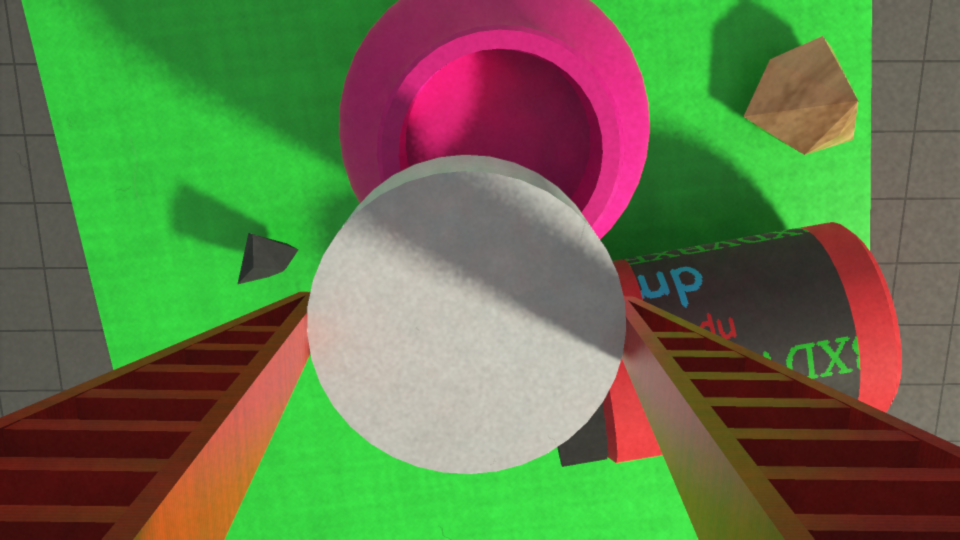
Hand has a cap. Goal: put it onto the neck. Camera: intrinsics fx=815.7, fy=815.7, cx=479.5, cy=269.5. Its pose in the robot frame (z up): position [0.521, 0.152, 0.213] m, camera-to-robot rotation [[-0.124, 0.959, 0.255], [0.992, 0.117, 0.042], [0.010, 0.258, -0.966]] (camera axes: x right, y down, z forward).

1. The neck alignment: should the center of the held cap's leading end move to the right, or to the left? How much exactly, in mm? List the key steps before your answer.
Leading end at [467, 293], neck at [500, 154]
Gap along the axis ≈ 6.0 mm
Pushed straight on, it lands at [467, 283]
Its miss has a component of 33.0 px to the left
Scale that way ≈ 5.84 px/mm
Offset = 33.0 / 5.84 = 5.7 mm
So: right, 5.7 mm
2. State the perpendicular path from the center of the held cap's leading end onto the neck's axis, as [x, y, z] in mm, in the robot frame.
[-23.1, 2.8, 0.0]
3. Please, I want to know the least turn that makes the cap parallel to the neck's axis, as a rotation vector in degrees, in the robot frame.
[0, 0, 0]
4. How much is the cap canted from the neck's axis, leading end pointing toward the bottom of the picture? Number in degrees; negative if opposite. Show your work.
Leading end at [467, 293]
10 mm back along its center line: [467, 311]
If it were straight, that would be at [467, 311]
The difference has a component of 0.0 px toward the top of the picture
At about 6.12 px/mm, that's 0.0 / 6.12 = 0.0 mm
Its back end leans asin(0.0 / 10) = 0° that way
So: 0
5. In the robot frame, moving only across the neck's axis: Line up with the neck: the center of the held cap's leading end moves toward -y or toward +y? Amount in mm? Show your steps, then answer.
Move to the right ≈ 5.7 mm, along [-0.12, 0.99, 0.00]
Move toward the bottom of the picture ≈ -22.5 mm, along [0.99, 0.12, 0.00]
y: 5.7 × 0.99 + -22.5 × 0.12 = 2.9 mm
So: +y, 2.9 mm
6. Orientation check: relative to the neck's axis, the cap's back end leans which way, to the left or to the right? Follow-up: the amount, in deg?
0°
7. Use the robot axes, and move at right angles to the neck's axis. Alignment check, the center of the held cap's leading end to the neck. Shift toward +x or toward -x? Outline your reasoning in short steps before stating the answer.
Move to the right ≈ 5.7 mm, along [-0.12, 0.99, 0.00]
Move toward the bottom of the picture ≈ -22.5 mm, along [0.99, 0.12, 0.00]
x: 5.7 × -0.12 + -22.5 × 0.99 = -23.0 mm
So: -x
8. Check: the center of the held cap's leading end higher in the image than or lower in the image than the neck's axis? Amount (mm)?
lower, 22.5 mm
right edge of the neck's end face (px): [619, 154]
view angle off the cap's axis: 17°
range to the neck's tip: 13.8 cm
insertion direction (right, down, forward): [-0.01, -0.26, 0.97]
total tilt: 0°
